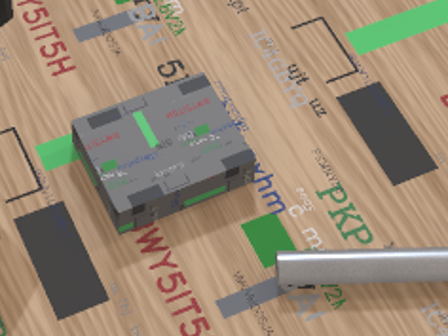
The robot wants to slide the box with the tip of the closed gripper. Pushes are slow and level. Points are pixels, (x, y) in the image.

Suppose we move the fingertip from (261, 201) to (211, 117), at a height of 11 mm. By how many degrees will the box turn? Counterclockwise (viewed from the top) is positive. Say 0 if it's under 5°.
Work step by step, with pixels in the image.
In the image, it goes mostly up.
The center of mass is at (162, 151).
The push's line passes right of the center of mass.
Pushing up, right of the center of mass, turns it counterclockwise.
Answer: 46
